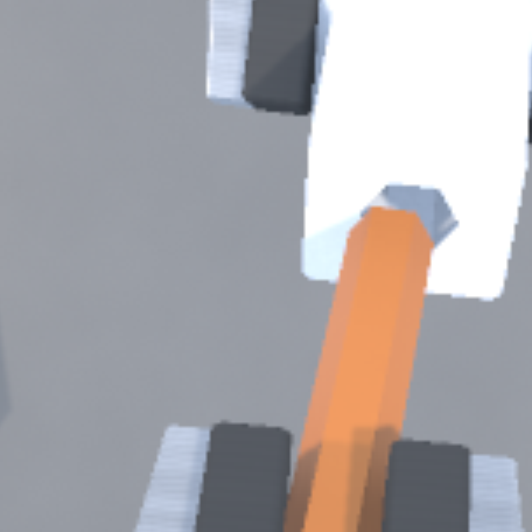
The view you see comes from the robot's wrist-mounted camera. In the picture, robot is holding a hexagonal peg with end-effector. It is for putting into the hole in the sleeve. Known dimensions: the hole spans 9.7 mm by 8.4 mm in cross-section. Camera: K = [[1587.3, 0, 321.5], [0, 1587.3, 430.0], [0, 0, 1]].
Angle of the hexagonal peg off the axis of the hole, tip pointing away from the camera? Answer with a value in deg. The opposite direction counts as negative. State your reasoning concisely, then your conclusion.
If it were straight, the hexagonal peg would be seen about 42° from end-on
It's seen about 42° from end-on
Its rear end leans 42 - 42 = 0°
Final answer: 0
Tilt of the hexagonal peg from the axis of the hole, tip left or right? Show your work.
Tip at [391, 237]
30 mm back along its center line: [344, 470]
If it were straight, that would be at [363, 474]
The difference has a component of 19.0 px left
At about 11.72 px/mm, that's 19.0 / 11.72 = 1.6 mm
Its rear end leans asin(1.6 / 30) = 3° that way, so its tip points right
Final answer: Right
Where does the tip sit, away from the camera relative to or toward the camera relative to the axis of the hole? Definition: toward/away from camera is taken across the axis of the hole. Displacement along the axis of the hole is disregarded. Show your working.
Tip at [391, 237], hole at [409, 218]
Gap along the axis ≈ 0.4 mm
Pushed straight in, it lands at [391, 234]
Its miss has a component of 17.5 px away from the camera
Scale that way ≈ 7.73 px/mm
Offset = 17.5 / 7.73 = 2.3 mm
Final answer: Away
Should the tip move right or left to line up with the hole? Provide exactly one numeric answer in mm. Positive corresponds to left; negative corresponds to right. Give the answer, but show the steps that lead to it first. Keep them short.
Tip at [391, 237], hole at [409, 218]
Gap along the axis ≈ 0.4 mm
Pushed straight in, it lands at [391, 234]
Its miss has a component of 15.9 px left
Scale that way ≈ 10.3 px/mm
Offset = 15.9 / 10.3 = 1.5 mm
Final answer: -1.5
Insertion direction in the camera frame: [0.11, -0.75, 0.65]
